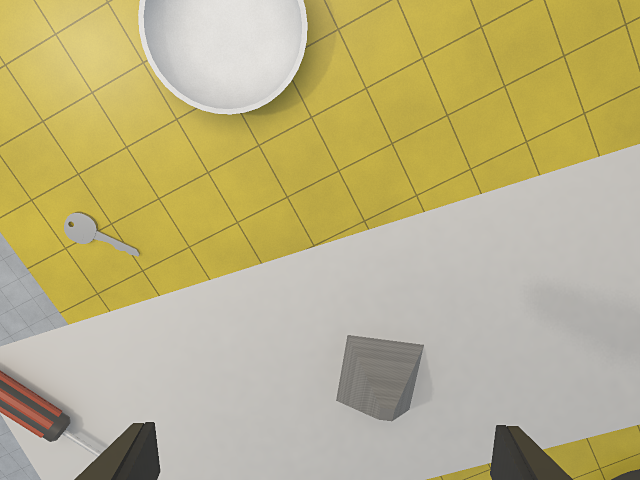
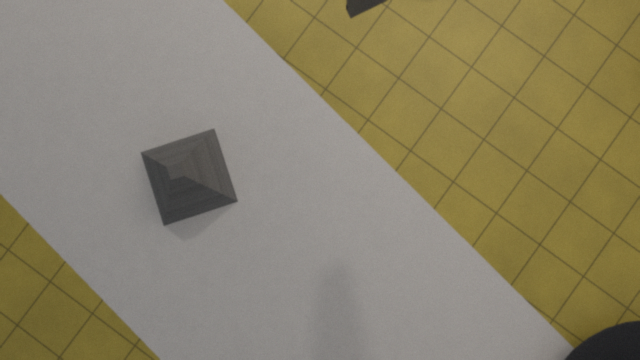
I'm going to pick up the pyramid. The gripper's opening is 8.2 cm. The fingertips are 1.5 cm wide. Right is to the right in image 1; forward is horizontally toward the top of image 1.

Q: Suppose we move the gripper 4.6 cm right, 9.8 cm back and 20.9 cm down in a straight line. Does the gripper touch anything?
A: No
